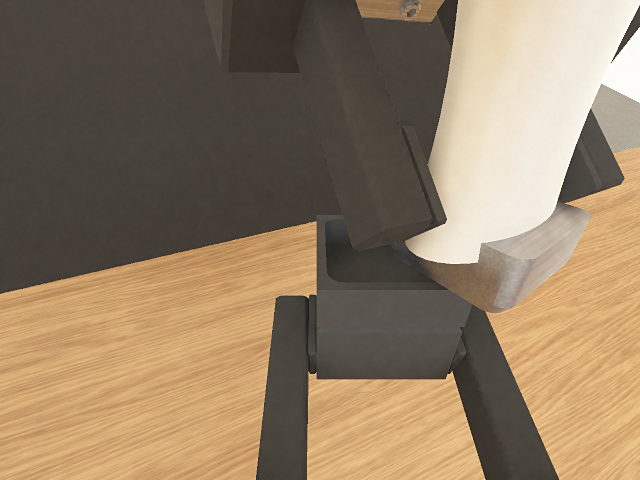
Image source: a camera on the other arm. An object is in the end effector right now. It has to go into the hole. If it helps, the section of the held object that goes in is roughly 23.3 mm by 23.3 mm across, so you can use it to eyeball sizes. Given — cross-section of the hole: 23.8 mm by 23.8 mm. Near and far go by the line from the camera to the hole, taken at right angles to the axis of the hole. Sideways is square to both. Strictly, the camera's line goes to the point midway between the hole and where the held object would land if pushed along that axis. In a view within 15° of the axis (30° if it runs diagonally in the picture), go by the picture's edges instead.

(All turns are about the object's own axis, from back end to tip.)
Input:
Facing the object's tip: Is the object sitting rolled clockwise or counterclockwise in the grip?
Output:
Clockwise
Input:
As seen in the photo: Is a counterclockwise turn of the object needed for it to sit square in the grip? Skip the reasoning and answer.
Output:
No
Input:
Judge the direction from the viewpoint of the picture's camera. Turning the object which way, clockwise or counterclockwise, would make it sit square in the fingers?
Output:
Clockwise
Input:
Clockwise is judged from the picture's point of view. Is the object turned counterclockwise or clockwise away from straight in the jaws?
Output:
Counterclockwise
